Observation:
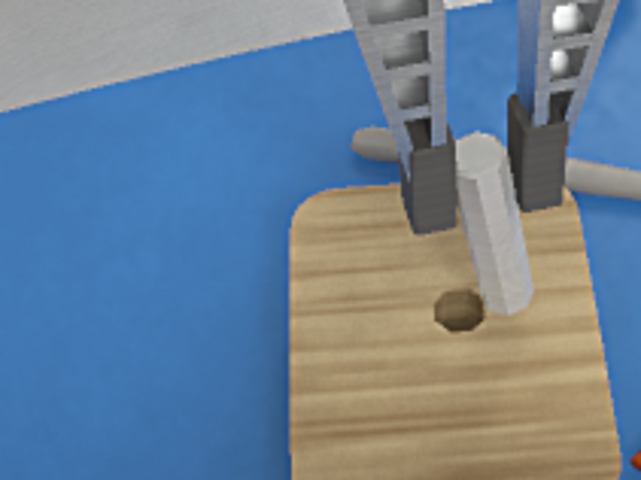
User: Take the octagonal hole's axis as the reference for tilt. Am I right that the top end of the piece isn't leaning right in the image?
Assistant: Yes
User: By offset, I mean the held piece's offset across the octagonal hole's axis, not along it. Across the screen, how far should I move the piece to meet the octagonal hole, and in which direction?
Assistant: 10.2 mm to the left
